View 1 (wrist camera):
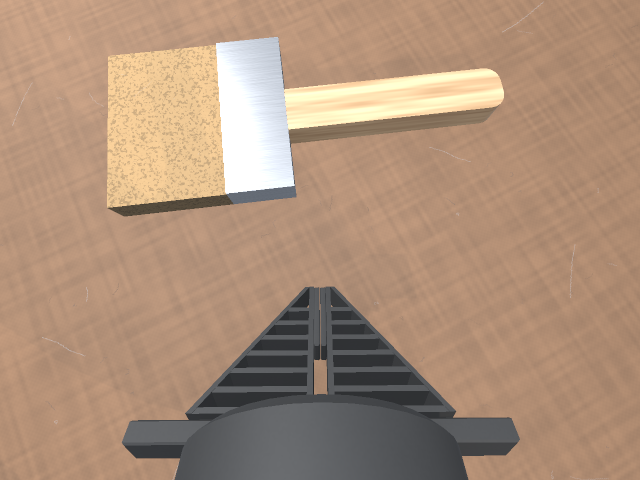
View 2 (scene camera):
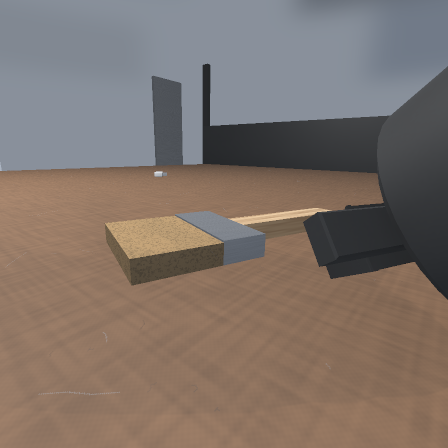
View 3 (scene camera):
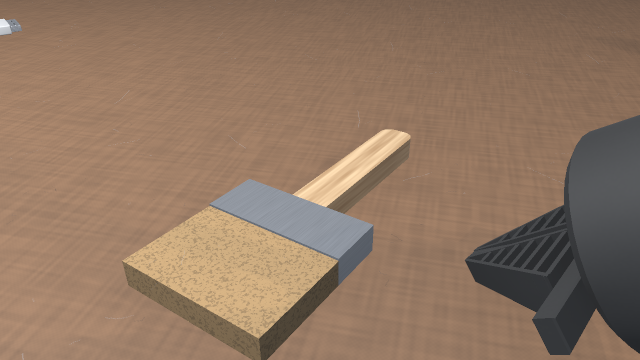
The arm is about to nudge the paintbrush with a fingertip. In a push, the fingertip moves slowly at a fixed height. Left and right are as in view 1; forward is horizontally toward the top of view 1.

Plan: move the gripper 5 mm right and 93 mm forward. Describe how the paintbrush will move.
It slides, and turns counterclockwise by about 15° (seen from above).
